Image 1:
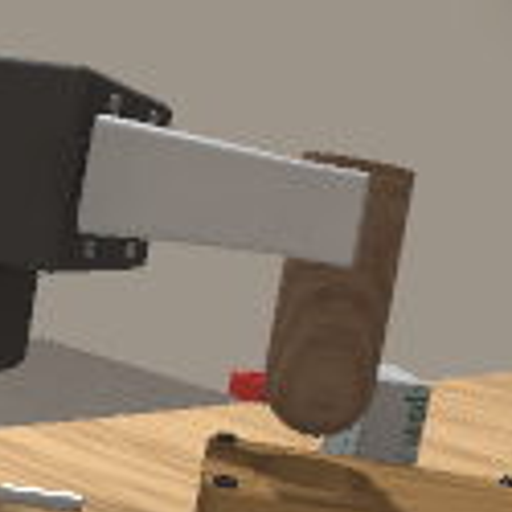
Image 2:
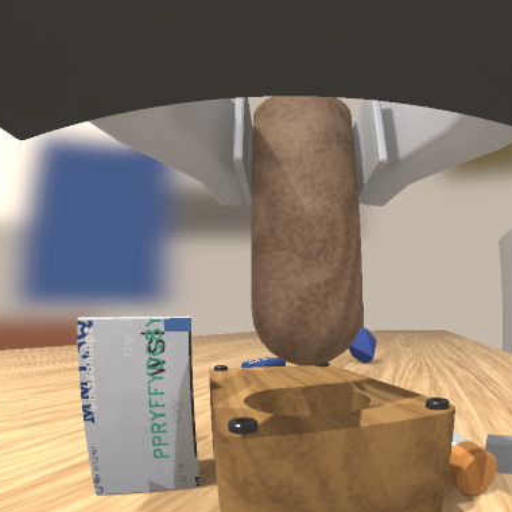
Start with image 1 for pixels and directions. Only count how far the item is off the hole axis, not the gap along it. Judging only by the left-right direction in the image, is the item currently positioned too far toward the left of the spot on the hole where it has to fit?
Yes
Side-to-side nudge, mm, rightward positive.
2 mm
